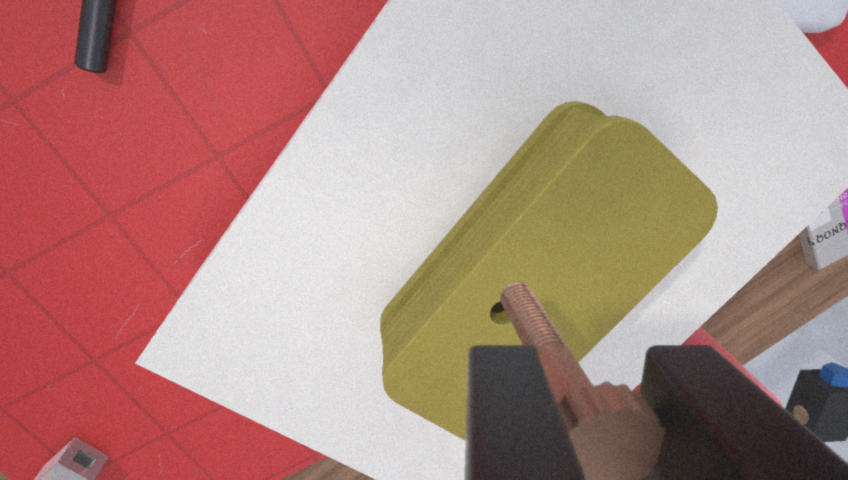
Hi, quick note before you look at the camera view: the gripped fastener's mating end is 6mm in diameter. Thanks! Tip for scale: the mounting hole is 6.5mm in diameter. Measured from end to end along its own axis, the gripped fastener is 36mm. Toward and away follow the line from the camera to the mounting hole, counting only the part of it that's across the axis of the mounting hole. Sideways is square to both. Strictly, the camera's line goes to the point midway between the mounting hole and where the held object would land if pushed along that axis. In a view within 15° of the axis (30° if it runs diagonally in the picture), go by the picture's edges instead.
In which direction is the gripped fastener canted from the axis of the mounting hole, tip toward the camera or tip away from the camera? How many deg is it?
Toward, 3°
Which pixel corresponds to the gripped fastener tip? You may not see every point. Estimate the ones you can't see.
(515, 295)
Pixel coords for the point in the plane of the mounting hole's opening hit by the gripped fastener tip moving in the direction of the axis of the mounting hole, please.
(488, 245)
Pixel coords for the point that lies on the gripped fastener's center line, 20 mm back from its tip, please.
(557, 367)
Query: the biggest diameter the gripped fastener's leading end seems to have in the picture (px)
33 px
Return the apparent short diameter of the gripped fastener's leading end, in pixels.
26 px
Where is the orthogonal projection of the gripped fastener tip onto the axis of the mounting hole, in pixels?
(531, 372)
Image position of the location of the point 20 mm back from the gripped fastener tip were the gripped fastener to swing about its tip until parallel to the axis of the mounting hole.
(553, 364)
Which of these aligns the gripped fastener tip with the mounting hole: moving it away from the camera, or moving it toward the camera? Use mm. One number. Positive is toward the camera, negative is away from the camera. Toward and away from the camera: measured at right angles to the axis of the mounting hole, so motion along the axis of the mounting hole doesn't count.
-17.3
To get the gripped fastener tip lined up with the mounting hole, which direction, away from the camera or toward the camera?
Away
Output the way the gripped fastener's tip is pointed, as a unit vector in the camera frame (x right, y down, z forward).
[-0.14, -0.42, 0.90]
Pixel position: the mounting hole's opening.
(503, 312)
